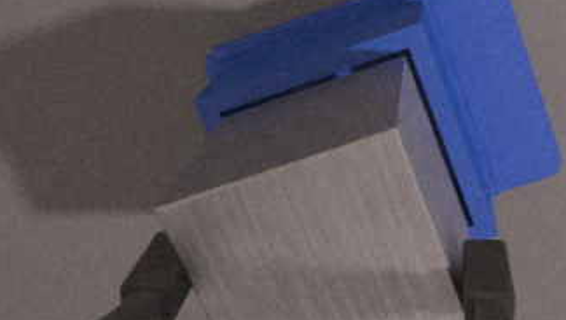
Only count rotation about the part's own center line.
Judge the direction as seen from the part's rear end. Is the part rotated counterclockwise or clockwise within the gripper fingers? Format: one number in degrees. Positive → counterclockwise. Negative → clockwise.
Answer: 21
